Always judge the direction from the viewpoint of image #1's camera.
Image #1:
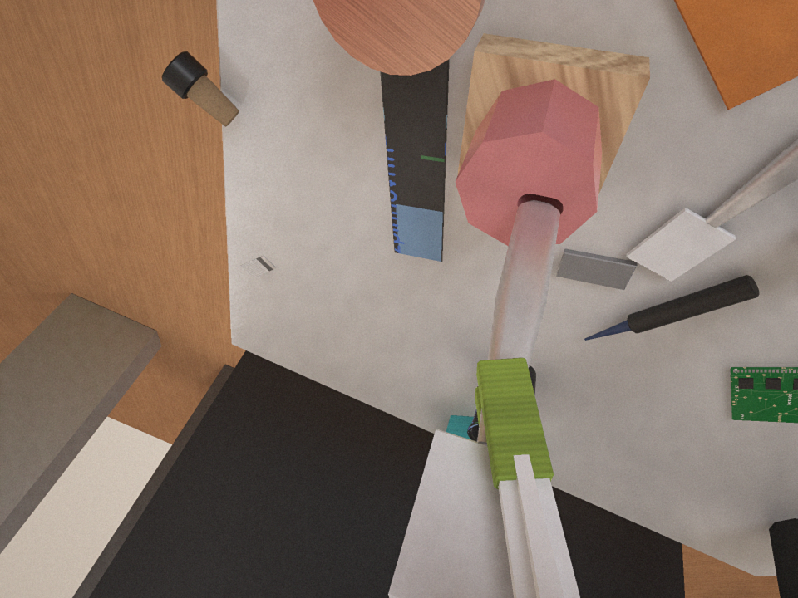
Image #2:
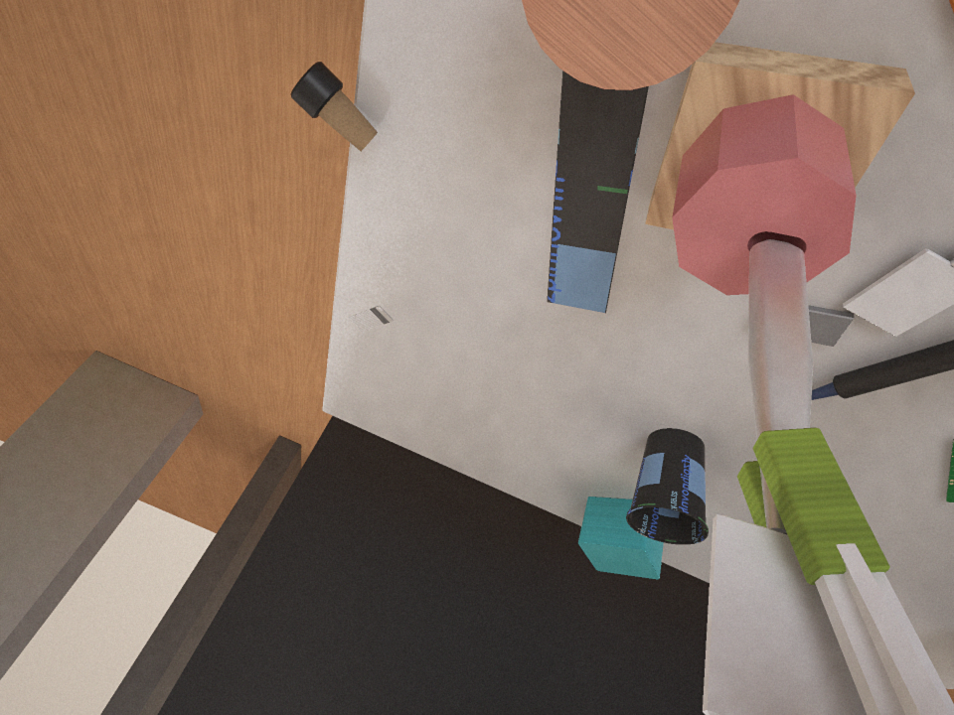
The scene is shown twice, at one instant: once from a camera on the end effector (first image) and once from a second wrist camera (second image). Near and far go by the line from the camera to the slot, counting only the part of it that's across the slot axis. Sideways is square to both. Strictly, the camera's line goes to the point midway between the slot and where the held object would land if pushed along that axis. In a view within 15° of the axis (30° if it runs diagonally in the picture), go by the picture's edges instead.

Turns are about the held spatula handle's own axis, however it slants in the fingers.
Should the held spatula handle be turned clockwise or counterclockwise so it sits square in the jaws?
counterclockwise
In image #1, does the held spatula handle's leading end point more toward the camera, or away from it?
away
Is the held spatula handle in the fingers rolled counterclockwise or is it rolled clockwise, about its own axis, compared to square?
clockwise
